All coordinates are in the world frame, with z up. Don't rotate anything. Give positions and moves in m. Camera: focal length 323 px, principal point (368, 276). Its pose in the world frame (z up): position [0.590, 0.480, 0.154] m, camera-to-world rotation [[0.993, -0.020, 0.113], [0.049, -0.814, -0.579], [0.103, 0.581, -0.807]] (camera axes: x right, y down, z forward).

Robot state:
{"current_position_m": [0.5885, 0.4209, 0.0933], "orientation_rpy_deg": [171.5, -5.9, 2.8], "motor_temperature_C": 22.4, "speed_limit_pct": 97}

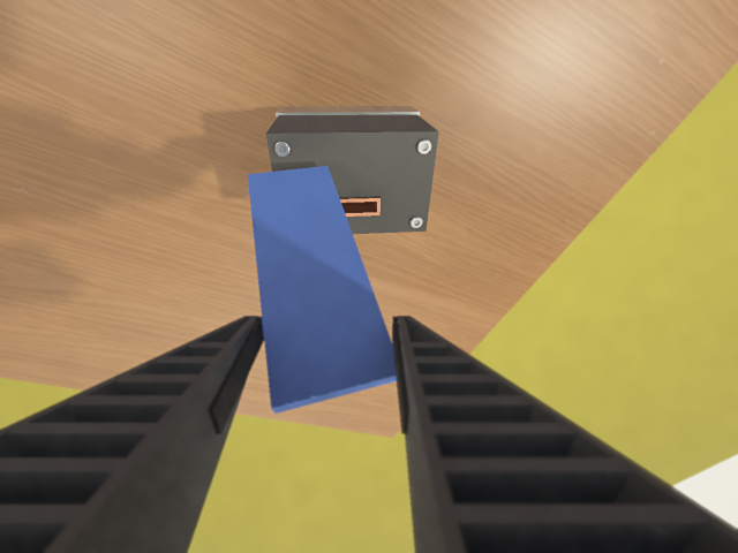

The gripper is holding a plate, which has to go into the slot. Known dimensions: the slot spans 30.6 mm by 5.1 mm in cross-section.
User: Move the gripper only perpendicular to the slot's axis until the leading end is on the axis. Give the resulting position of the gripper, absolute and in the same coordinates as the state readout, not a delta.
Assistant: [0.6091, 0.4039, 0.0933]
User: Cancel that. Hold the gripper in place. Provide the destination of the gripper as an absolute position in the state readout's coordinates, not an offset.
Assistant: [0.5885, 0.4209, 0.0933]
